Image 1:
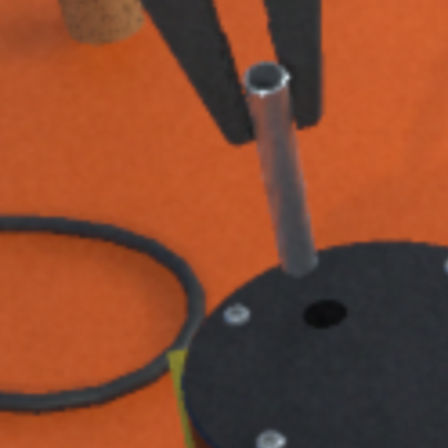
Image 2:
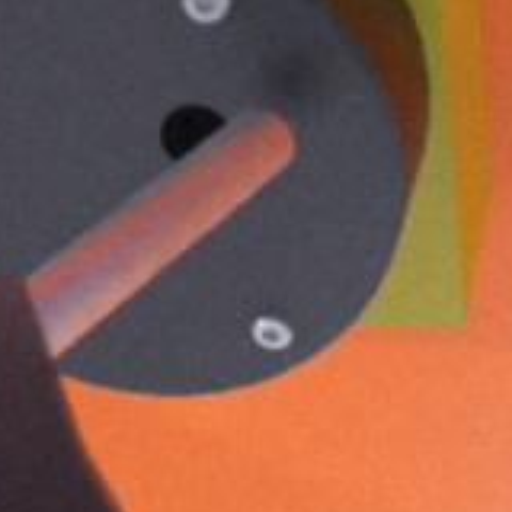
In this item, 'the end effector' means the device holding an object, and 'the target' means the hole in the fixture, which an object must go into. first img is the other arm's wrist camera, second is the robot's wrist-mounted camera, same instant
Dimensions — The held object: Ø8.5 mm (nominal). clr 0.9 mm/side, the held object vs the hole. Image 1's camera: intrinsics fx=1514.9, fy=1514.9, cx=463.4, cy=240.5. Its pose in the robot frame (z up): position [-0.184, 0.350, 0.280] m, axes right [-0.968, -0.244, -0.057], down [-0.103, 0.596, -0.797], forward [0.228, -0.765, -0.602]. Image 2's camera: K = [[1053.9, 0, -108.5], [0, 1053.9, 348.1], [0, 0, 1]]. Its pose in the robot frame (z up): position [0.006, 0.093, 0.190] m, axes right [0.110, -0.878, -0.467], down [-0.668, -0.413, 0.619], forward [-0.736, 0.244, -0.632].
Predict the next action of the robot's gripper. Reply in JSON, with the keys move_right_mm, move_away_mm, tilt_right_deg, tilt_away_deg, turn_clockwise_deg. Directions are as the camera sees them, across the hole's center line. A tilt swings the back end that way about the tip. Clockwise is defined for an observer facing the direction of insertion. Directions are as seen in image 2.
{"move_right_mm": -7.7, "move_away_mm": 8.9, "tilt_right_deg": 17, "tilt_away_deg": -9, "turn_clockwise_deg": 0}
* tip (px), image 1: (298, 260)
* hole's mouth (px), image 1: (325, 313)
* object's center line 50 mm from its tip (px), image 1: (273, 125)
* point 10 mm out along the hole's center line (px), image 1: (320, 279)
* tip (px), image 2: (262, 140)
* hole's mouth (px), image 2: (196, 138)
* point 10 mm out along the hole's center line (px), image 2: (174, 175)
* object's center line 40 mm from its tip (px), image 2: (53, 306)
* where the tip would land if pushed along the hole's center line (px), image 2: (277, 110)
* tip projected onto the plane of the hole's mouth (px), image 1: (302, 287)

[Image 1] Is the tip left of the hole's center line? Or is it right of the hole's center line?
left

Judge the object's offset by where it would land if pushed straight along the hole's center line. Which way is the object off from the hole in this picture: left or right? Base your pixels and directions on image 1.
left
